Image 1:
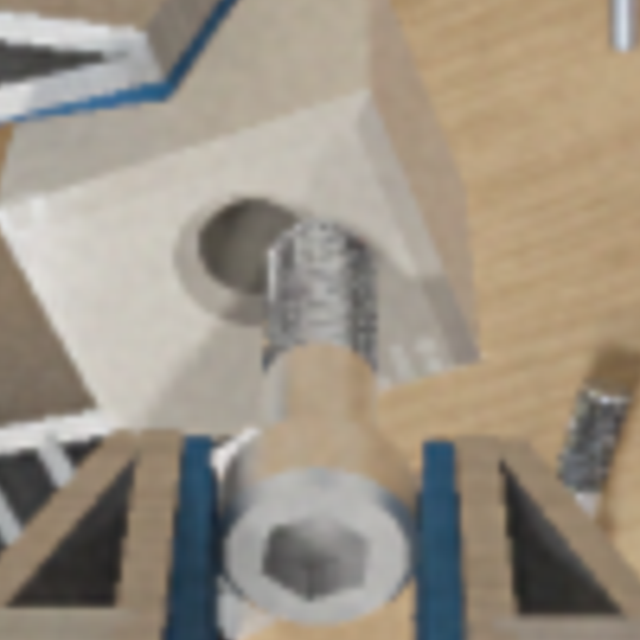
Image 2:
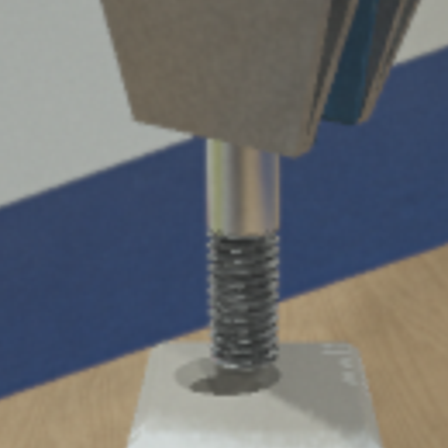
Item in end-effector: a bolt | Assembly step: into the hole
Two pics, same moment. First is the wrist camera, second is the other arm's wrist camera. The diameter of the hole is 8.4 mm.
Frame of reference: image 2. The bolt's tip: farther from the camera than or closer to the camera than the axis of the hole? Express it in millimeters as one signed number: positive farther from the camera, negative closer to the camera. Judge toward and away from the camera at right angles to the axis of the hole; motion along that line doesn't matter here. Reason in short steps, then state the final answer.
Image 2: tip at (244, 358), hole at (227, 374)
Image 1: tip at (322, 262), hole at (254, 260)
Let g be the gap along the axis, d the offset away from image 2's camera, and s the offset to the right in image 2
s ≈ 1.9 mm
In image 2 it looks 1.8 mm out along the axis: 0.93 g + 0.37 d = 1.8
In image 1 it looks 4.9 mm across the axis (right is positive): 0.9 d + 0.43 s = 4.9
Solving: g = 0.1 mm, d = 4.5 mm
So: +4.5
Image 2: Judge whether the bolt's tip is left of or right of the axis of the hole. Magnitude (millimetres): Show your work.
Tip at (244, 358), hole at (227, 374)
Gap along the axis ≈ 0.2 mm
Pushed straight in, it lands at (244, 360)
Its miss has a component of 17.2 px right
Scale that way ≈ 8.98 px/mm
Offset = 17.2 / 8.98 = 1.9 mm
So: right, 1.9 mm
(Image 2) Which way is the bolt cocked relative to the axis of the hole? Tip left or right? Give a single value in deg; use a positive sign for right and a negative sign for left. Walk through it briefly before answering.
Tip at (244, 358)
20 mm back along its center line: (243, 181)
If it were straight, that would be at (243, 181)
The difference has a component of 0.3 px left
At about 9.38 px/mm, that's 0.3 / 9.38 = 0.0 mm
Its back end leans asin(0.0 / 20) = 0° that way
So: 0
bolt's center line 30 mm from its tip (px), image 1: (316, 540)
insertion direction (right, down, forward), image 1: [0.01, -0.55, 0.83]
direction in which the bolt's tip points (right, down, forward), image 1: [0.01, -0.55, 0.83]
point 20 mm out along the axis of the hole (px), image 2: (225, 192)
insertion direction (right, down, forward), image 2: [0.00, 0.93, 0.37]
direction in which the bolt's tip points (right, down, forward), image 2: [0.00, 0.93, 0.38]
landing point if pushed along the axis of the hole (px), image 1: (322, 261)
